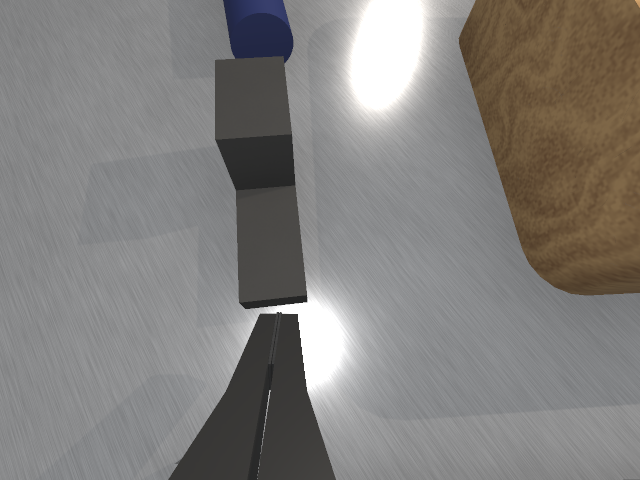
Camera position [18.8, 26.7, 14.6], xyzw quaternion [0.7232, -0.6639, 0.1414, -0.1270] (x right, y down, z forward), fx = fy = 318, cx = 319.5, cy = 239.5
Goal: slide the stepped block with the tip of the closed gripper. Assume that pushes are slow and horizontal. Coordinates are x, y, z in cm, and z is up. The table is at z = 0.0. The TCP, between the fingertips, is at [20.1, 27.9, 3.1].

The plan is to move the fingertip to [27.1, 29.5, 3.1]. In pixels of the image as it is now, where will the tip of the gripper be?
[261, 155]

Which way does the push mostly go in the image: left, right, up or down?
up

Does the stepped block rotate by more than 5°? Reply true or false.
false
